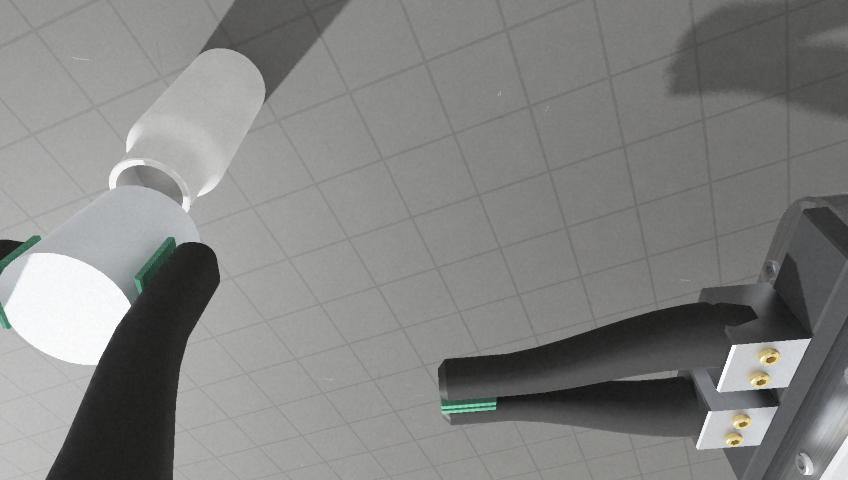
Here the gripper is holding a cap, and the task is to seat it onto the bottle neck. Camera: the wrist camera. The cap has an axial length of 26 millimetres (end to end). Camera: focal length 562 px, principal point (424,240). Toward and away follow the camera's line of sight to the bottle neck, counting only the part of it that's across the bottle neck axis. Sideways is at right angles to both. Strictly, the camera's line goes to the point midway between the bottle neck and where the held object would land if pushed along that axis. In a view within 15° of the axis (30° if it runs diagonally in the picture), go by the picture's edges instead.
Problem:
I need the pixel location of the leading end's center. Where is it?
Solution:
(146,235)

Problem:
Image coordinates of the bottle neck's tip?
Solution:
(149,193)

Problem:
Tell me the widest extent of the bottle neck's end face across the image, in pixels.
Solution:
86

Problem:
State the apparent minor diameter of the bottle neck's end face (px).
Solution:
60

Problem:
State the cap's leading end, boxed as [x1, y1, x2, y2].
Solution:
[91, 184, 201, 281]

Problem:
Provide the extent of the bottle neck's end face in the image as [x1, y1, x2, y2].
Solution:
[108, 158, 190, 225]

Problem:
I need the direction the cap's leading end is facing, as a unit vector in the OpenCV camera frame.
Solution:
[0.05, -0.48, 0.87]

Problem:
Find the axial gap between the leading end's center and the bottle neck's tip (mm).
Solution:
11

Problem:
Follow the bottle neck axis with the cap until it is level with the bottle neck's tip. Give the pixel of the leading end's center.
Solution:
(165,206)

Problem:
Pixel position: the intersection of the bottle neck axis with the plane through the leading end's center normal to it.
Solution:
(129,221)

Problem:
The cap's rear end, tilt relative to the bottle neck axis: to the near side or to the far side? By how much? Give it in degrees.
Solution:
4 deg to the near side

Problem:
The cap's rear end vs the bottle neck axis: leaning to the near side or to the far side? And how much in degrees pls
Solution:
4 deg to the near side

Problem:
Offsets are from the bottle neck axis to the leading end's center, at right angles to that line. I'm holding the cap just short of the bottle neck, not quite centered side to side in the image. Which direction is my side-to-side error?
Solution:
Rightward.

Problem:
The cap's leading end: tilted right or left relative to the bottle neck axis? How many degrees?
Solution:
8 deg right

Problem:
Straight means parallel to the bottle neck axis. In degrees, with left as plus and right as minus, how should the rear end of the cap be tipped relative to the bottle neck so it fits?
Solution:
-8°

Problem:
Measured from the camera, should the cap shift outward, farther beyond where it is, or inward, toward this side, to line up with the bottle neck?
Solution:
Inward

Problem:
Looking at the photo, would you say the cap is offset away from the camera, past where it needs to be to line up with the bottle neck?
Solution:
Yes
